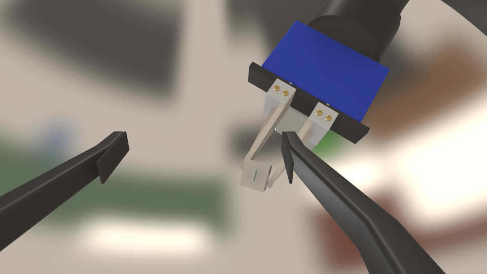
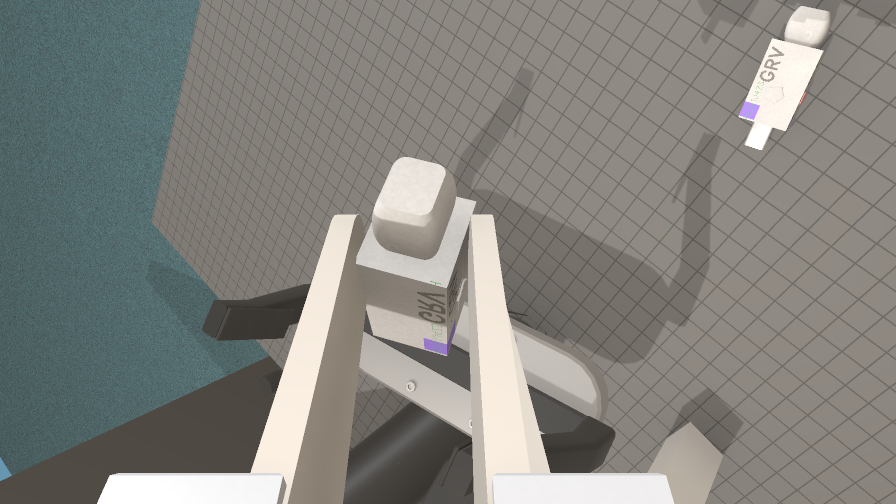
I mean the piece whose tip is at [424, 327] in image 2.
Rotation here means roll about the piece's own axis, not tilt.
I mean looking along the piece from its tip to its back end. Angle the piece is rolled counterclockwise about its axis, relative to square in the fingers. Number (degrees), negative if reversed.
17

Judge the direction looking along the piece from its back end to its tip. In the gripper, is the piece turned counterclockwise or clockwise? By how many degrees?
17° clockwise

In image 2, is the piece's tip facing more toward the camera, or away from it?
Away

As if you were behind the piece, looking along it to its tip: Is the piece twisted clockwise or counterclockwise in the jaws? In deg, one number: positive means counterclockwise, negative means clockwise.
-17

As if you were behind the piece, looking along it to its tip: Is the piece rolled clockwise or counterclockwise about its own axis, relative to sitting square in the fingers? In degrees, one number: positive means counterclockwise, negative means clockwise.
-17
